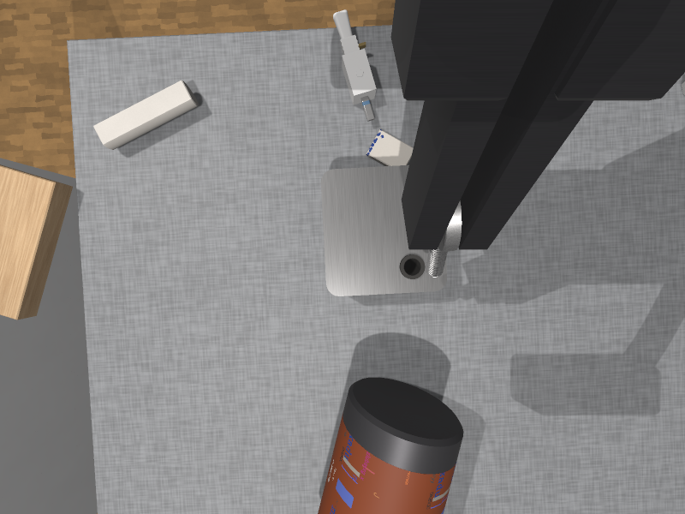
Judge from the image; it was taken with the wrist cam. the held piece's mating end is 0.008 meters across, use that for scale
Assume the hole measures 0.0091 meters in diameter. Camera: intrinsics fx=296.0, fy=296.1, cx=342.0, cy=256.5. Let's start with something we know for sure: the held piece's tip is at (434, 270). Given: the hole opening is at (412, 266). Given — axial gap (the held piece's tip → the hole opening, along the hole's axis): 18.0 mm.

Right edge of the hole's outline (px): (420, 266)
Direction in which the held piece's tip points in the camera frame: [0.18, 0.51, 0.84]
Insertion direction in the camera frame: [0.00, -0.02, 1.00]
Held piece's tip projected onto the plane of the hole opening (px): (424, 268)

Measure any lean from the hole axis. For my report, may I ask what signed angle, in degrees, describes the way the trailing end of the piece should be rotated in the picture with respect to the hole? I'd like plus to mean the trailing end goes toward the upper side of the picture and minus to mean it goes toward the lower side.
-32°

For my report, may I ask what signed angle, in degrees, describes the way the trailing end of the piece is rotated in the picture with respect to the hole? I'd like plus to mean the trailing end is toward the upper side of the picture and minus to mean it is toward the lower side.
+32°

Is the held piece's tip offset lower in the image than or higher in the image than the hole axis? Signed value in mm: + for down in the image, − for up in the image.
1

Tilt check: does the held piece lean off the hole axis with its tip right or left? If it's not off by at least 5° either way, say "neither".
Right

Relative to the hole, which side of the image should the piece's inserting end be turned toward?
Left
